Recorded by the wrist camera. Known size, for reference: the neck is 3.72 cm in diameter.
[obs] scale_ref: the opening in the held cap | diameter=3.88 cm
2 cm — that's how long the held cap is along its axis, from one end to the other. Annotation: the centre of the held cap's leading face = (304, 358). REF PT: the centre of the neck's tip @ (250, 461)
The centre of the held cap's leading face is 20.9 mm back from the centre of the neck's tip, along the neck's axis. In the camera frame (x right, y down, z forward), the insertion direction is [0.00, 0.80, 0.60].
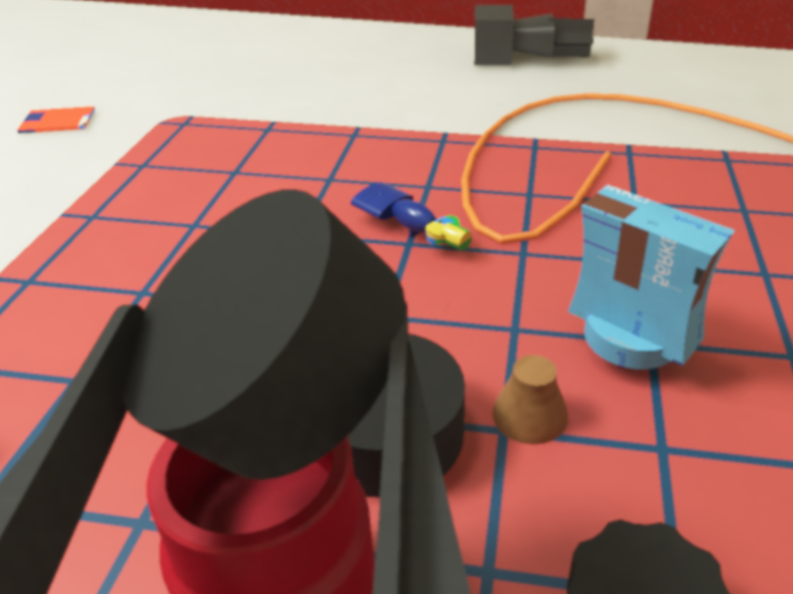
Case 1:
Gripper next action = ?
Swing the held cap's top 35° to the right, pivoting on its bottom. Shift the held cap 0.0127 m to the left and 0.0016 m nearer to the camera. Then slide it straight on.

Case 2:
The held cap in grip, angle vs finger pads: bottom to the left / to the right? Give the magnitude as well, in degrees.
33° right

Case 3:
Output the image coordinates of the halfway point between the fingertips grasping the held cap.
(271, 318)

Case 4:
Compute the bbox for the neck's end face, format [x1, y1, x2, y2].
[149, 391, 346, 547]

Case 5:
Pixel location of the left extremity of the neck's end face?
(149, 486)

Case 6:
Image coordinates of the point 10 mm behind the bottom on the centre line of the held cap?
(264, 329)

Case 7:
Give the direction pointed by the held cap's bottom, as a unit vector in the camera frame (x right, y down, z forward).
[0.55, 0.54, 0.64]

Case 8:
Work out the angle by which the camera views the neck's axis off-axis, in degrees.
41

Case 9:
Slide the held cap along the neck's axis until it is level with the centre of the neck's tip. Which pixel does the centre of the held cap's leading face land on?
(316, 438)

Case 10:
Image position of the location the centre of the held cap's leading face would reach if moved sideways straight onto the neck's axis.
(230, 381)

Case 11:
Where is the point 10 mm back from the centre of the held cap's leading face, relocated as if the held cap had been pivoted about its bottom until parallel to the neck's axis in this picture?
(297, 314)
